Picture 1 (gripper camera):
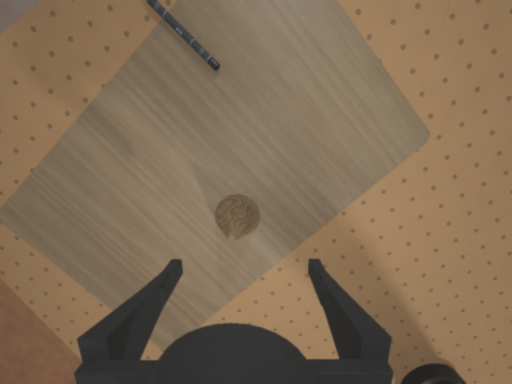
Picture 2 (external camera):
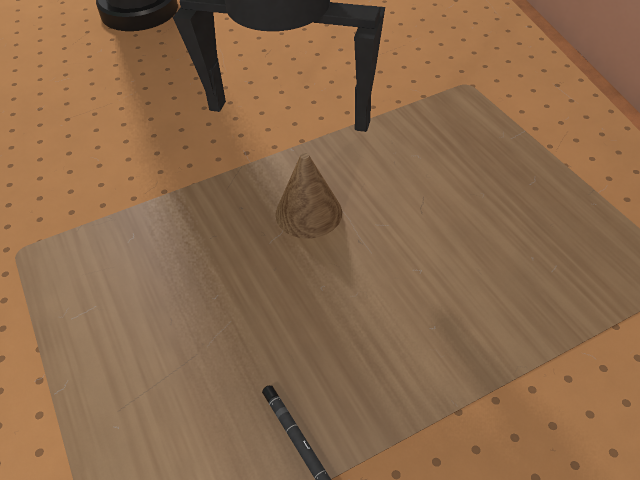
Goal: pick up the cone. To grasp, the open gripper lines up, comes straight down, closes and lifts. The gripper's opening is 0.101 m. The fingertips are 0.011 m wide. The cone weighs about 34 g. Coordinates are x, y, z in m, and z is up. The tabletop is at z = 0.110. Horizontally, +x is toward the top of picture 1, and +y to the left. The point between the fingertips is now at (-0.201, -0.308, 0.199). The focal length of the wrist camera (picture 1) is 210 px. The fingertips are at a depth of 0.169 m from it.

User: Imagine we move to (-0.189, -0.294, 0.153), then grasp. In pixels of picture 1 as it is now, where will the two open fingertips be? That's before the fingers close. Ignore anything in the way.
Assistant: (184, 230) and (284, 229)

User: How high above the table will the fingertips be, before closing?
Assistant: 0.043 m

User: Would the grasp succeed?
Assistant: Yes.
